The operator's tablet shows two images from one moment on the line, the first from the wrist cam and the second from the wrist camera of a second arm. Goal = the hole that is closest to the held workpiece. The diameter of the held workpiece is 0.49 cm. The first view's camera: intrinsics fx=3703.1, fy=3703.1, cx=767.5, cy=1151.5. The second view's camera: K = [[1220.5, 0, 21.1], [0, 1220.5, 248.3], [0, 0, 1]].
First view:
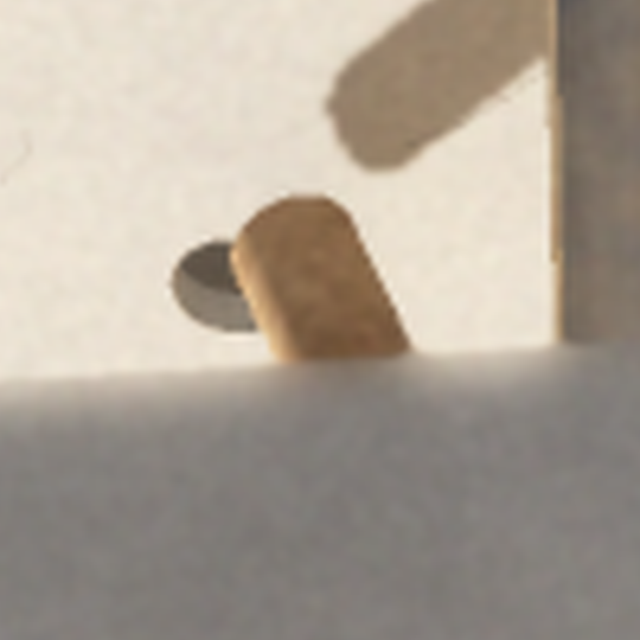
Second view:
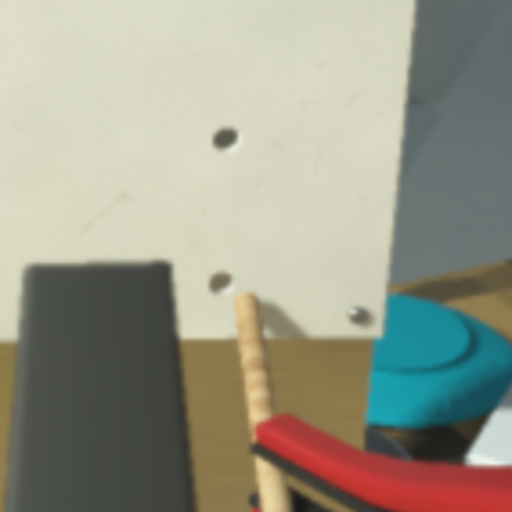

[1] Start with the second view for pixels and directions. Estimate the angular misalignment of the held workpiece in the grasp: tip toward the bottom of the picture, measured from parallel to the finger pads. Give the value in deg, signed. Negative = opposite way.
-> -22
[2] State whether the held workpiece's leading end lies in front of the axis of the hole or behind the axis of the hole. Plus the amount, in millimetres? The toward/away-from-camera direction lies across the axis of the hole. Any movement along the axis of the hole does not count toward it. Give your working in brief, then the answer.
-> The second view: tip at [245, 299], hole at [221, 283]
The first view: tip at [290, 238], hole at [236, 286]
Let g be the gap along the axis, d the offset away from the second view's camera, and s the offset to the right in the second view
s ≈ 4.0 mm
In the second view it looks 4.0 mm out along the axis: 0.47 g + 0.88 d - 0.02 s = 4.0
In the first view it looks -1.9 mm out along the axis: 0.71 g - 0.23 d - 0.67 s = -1.9
Solving: g = 2.2 mm, d = 3.5 mm
=> 3.5 mm behind
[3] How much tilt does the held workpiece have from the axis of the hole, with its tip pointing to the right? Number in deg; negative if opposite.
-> 4
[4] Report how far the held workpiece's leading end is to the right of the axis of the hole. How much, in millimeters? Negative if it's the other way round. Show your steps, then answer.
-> Tip at [245, 299], hole at [221, 283]
Gap along the axis ≈ 2.2 mm
Pushed straight in, it lands at [244, 294]
Its miss has a component of 20.2 px to the right
Scale that way ≈ 5.07 px/mm
Offset = 20.2 / 5.07 = 4.0 mm
=> 4.0
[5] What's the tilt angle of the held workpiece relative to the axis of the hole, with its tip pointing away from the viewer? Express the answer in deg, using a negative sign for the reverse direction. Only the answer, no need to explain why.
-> -18
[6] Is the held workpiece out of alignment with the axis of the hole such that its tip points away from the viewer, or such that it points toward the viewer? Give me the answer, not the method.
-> toward
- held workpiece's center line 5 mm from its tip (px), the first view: [331, 326]
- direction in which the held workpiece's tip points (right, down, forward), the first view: [-0.37, -0.79, 0.49]
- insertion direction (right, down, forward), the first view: [-0.07, -0.85, 0.53]
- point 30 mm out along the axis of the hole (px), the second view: [238, 361]
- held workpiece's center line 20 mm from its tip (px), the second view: [257, 377]
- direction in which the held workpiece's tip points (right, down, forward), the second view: [0.02, -0.69, 0.72]
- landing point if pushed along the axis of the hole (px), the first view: [290, 197]
